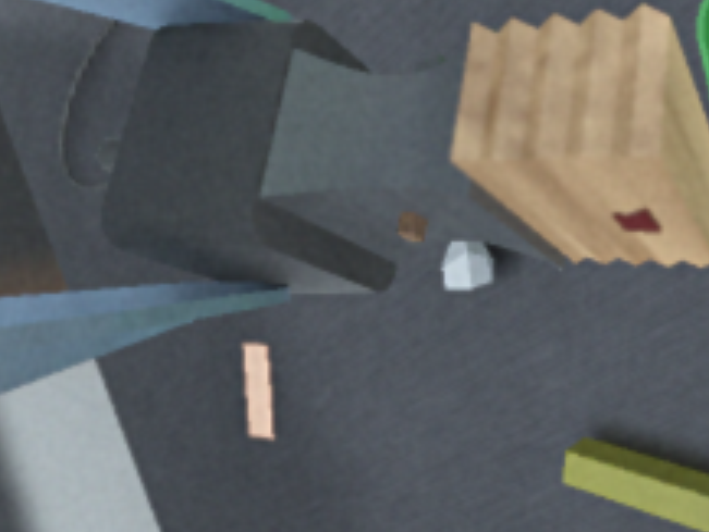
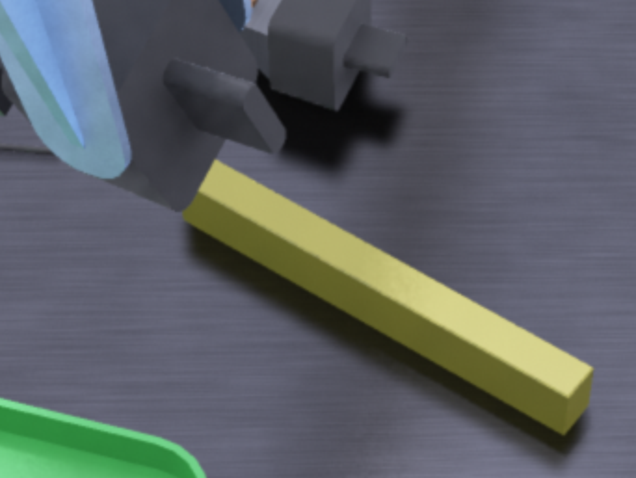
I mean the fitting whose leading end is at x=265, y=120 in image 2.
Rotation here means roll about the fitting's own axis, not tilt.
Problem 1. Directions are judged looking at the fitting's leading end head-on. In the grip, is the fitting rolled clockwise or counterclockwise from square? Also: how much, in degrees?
Counterclockwise, 17 degrees
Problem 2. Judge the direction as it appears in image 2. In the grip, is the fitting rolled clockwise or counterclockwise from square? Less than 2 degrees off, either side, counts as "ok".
Counterclockwise
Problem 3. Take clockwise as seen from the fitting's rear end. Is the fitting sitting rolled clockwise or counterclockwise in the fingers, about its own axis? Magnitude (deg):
Clockwise, 17 degrees
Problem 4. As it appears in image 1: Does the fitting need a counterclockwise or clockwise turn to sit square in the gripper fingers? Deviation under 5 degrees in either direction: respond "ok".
Counterclockwise
